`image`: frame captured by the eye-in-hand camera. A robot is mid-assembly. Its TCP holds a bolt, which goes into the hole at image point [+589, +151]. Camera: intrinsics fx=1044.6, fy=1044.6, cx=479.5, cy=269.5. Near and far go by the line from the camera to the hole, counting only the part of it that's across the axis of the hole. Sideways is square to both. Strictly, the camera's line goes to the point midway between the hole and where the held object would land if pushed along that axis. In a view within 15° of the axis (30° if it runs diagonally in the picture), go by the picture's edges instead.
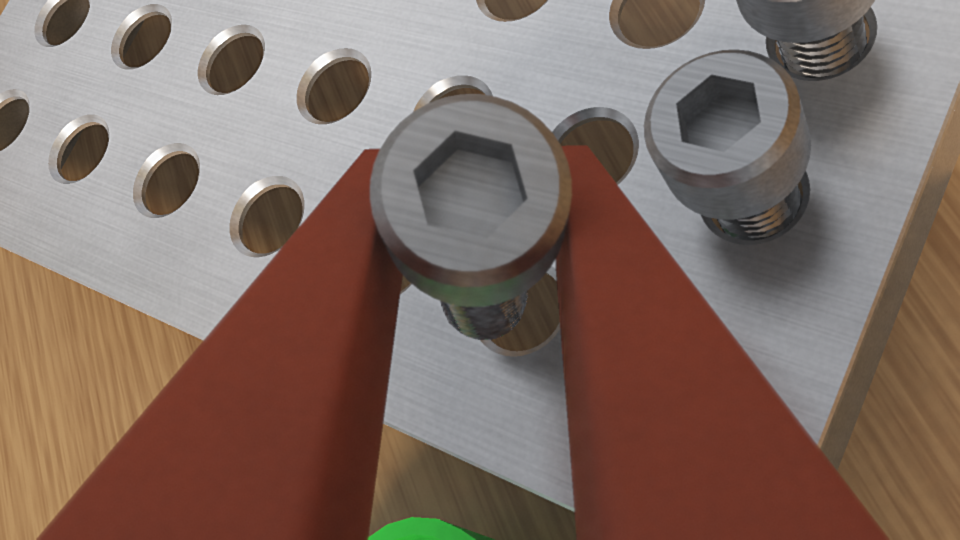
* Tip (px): [484, 299]
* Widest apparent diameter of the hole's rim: 87 px
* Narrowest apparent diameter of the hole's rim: 72 px
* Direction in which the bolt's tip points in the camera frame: [0.03, 0.23, 0.97]
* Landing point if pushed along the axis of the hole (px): [503, 315]
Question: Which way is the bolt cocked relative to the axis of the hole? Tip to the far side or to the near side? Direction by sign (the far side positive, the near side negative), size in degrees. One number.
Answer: 21
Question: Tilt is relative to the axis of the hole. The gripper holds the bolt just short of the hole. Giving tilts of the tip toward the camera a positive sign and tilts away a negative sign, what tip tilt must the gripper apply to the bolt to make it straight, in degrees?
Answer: +21°
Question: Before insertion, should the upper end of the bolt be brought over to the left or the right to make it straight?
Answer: left
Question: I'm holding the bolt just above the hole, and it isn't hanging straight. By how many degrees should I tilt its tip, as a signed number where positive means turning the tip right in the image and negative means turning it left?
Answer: 12°
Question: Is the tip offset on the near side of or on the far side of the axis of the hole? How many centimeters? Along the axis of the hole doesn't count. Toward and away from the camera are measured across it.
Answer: Near side, 1.12 cm
